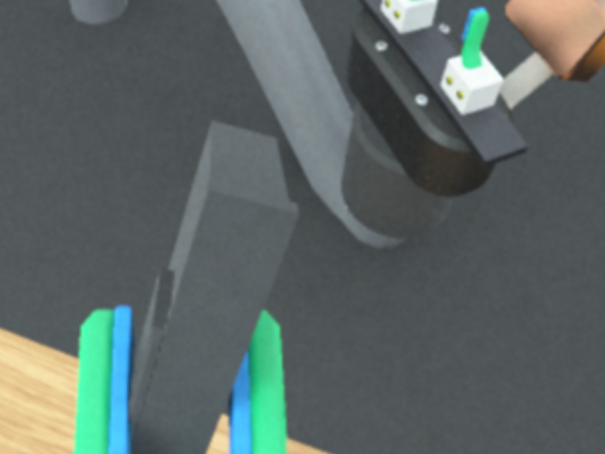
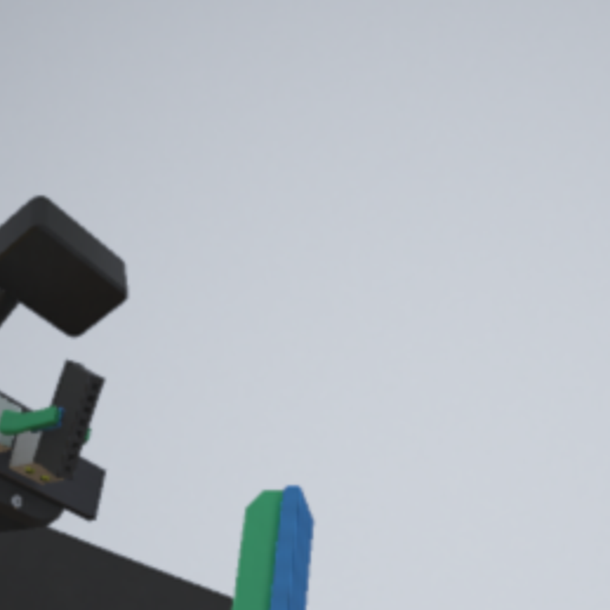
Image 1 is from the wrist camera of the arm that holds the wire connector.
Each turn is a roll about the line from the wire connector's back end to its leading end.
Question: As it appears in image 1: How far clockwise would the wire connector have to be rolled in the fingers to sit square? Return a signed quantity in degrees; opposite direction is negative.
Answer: -14

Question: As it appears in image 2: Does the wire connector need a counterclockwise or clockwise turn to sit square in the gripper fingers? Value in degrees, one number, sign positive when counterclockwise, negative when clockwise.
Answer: -14

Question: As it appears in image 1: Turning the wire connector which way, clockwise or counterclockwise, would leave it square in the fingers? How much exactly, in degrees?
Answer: Counterclockwise, 14 degrees
